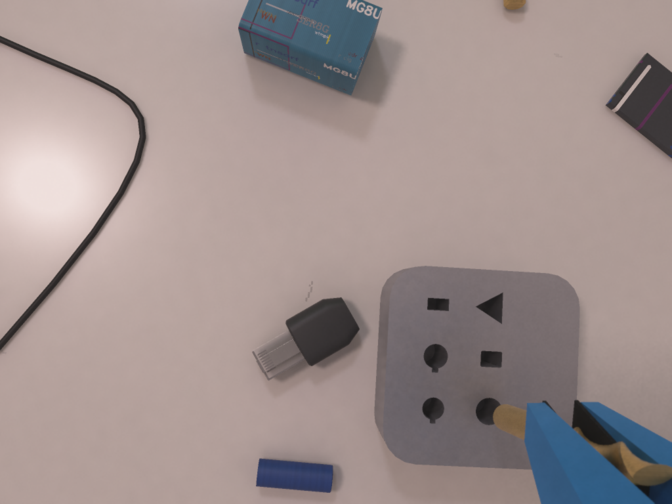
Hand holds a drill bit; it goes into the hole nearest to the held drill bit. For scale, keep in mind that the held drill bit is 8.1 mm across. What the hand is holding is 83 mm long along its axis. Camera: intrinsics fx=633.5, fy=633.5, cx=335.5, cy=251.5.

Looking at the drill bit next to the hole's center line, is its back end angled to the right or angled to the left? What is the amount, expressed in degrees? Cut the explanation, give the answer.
right, 1°

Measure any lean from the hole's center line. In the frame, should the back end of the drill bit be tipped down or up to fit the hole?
down

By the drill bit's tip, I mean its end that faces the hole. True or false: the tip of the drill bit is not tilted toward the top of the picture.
True

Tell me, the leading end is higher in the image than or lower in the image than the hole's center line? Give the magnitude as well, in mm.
0 mm
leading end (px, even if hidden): [504, 417]
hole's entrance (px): [489, 411]
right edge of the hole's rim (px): [502, 411]
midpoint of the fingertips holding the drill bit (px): [558, 418]
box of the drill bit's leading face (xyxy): [494, 406, 514, 427]
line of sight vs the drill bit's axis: 20°
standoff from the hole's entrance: 10 mm
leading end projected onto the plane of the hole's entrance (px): [495, 411]
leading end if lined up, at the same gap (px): [498, 417]
